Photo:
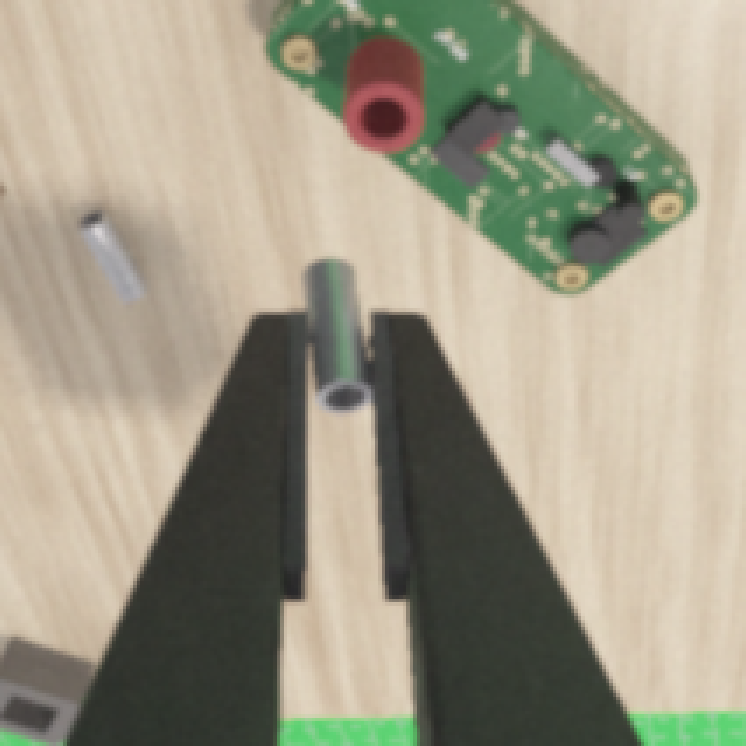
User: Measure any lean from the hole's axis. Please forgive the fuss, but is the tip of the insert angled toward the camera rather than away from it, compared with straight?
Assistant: Yes
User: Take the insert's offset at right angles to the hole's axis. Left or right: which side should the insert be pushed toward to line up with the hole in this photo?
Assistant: right
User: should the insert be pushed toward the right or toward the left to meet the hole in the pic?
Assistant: toward the right
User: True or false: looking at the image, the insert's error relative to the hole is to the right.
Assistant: False
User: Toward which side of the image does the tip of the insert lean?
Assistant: Left
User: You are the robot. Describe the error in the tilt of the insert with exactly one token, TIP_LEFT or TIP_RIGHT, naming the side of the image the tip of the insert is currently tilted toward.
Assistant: TIP_LEFT
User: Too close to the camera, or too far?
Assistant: Too close.
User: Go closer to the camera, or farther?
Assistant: Farther.
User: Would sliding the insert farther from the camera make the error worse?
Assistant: No
